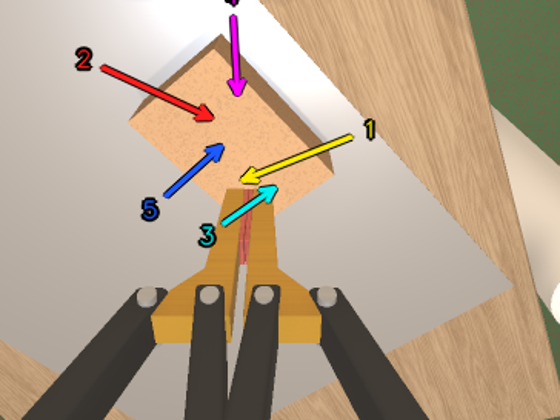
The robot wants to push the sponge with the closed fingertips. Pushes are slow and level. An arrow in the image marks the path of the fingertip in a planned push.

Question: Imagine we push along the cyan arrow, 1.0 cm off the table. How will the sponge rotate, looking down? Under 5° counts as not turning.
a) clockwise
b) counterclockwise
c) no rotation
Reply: b
